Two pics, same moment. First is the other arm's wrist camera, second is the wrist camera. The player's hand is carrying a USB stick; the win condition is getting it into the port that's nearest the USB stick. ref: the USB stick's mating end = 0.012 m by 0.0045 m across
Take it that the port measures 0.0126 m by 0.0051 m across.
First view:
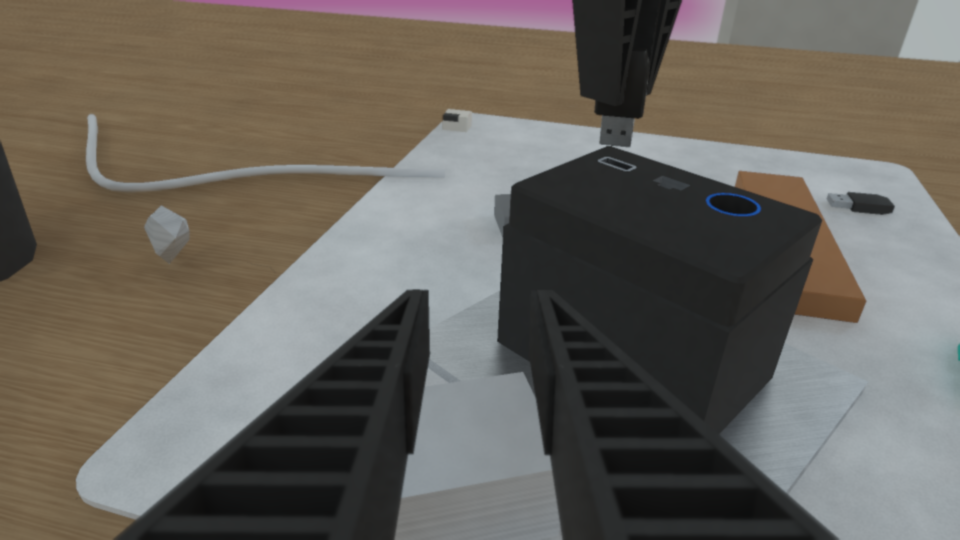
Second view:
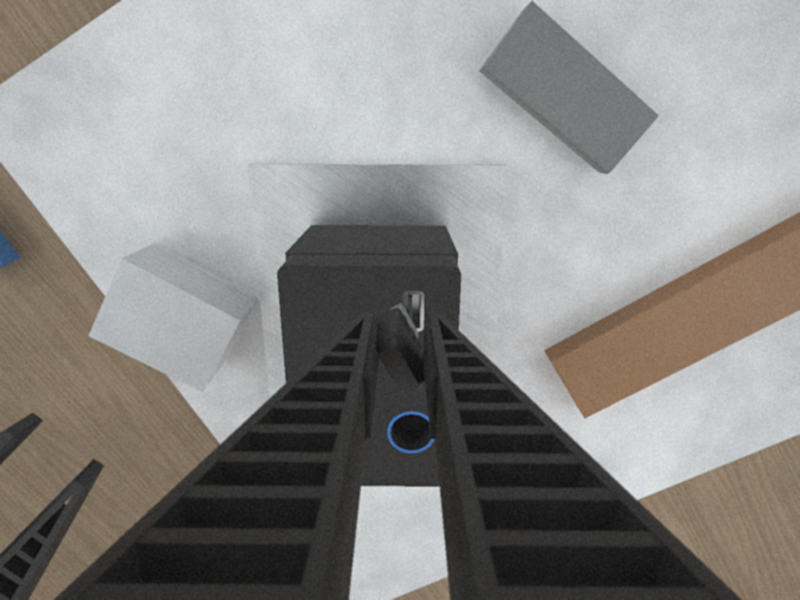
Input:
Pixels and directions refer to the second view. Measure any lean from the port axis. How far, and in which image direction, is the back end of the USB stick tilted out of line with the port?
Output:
2° to the left
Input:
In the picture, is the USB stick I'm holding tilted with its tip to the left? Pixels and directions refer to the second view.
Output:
No
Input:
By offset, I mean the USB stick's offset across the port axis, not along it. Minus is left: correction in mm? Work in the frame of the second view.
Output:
3.2 mm
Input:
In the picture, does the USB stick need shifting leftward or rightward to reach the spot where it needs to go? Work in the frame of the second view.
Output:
It needs shifting rightward.
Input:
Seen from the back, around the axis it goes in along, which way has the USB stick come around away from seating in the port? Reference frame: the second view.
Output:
Counterclockwise
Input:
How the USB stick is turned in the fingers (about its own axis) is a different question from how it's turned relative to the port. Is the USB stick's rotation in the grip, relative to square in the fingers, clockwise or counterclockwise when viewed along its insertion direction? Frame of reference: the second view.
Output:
Counterclockwise
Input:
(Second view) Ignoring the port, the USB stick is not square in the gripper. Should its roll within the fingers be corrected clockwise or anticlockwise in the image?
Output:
Clockwise
